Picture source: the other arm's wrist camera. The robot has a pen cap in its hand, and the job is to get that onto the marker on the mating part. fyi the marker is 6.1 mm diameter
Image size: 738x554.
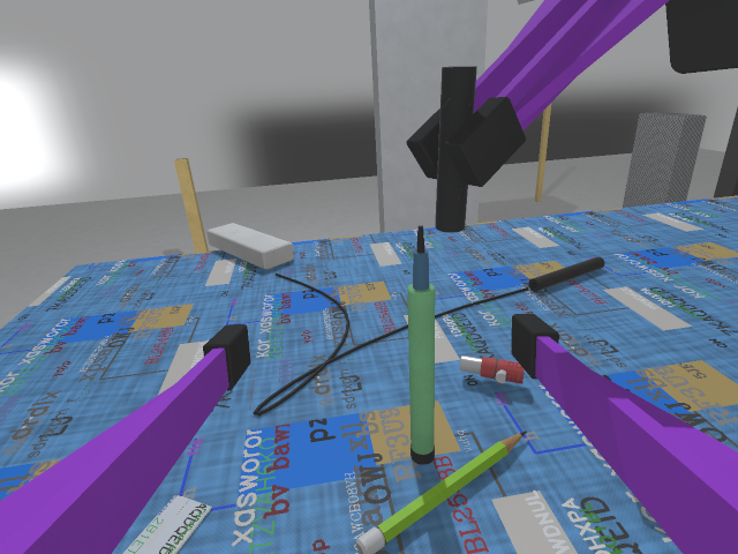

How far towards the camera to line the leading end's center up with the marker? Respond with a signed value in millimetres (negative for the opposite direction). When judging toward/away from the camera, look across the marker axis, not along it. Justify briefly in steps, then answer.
Leading end at (449, 227), marker at (420, 226)
Gap along the axis ≈ 2.2 mm
Pushed straight on, it lands at (449, 234)
Its miss has a component of 8.2 px nearer to the camera
Scale that way ≈ 0.93 px/mm
Offset = 8.2 / 0.93 = 8.8 mm
=> -8.8
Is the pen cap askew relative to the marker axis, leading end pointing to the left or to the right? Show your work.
Leading end at (449, 227)
30 mm back along its center line: (455, 133)
If it were straight, that would be at (451, 132)
The difference has a component of 3.6 px to the right
At about 3.38 px/mm, that's 3.6 / 3.38 = 1.1 mm
Its upper end leans asin(1.1 / 30) = 2° that way, so its leading end points to the left
=> left
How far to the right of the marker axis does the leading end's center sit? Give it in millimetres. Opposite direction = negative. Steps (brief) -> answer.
Leading end at (449, 227), marker at (420, 226)
Gap along the axis ≈ 2.2 mm
Pushed straight on, it lands at (449, 234)
Its miss has a component of 29.2 px to the right
Scale that way ≈ 2.95 px/mm
Offset = 29.2 / 2.95 = 9.9 mm
=> 9.9
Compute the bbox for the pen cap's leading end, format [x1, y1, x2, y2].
[435, 222, 464, 233]
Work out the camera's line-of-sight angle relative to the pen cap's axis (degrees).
70
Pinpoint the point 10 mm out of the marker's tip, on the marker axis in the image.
(420, 198)
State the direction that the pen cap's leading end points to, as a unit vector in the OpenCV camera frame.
[0.03, 0.89, 0.45]
